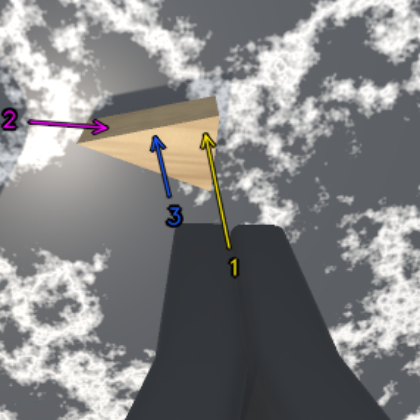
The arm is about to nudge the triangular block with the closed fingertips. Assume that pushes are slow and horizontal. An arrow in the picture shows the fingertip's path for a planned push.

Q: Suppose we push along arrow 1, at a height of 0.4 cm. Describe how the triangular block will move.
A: It slides, and turns counterclockwise by about 40° (seen from above).
